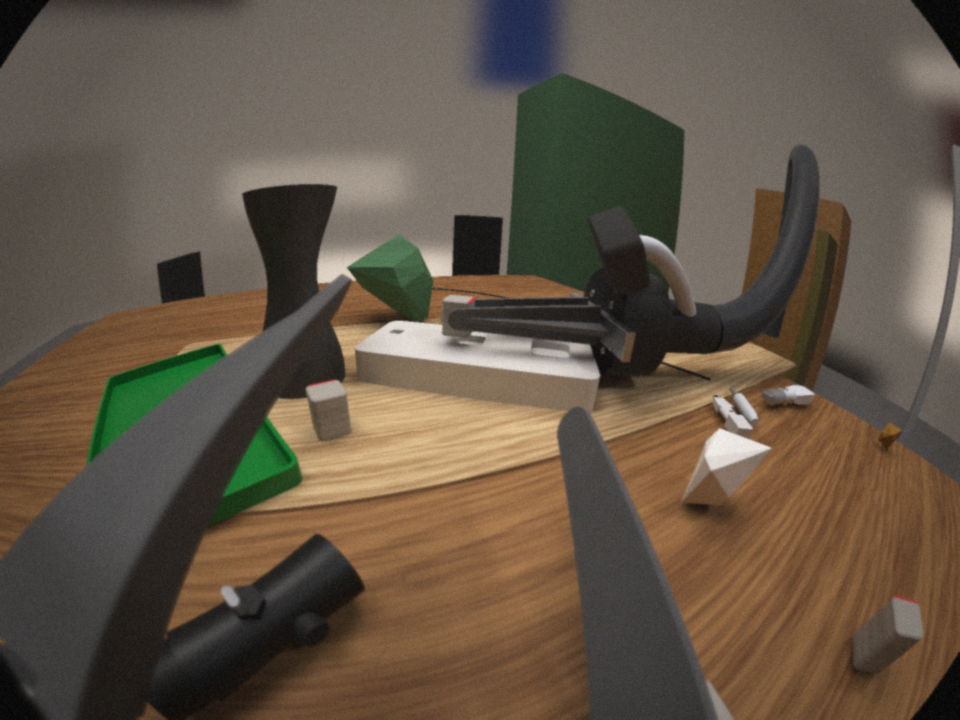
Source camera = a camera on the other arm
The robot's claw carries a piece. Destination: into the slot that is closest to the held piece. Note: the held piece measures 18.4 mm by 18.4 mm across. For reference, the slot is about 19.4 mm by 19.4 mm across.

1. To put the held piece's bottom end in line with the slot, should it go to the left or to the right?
right

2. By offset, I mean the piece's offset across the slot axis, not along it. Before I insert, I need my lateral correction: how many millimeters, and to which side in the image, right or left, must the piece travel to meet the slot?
9 mm, right

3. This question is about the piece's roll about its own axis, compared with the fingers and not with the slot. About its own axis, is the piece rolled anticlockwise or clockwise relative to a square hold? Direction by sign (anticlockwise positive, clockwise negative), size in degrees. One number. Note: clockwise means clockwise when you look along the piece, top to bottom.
-15

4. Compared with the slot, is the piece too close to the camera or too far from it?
Too close

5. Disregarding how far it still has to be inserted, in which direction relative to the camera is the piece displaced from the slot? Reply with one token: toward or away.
toward

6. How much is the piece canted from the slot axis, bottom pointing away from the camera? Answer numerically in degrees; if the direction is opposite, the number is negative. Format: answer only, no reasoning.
0

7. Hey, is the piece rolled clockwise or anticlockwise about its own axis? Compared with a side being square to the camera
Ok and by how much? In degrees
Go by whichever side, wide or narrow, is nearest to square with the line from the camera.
clockwise, 14 deg

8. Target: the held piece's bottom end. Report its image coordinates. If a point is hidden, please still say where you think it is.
(457, 333)

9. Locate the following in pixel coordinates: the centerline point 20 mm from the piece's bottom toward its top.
(458, 303)

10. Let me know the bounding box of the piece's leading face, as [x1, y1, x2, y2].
[441, 328, 473, 338]

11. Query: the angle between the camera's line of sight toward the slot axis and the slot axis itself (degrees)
71 deg

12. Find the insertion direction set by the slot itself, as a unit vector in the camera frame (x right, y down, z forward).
[-0.06, 0.92, 0.38]

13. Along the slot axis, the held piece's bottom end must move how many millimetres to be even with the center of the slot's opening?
7 mm

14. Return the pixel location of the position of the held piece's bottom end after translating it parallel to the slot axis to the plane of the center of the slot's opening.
(457, 343)
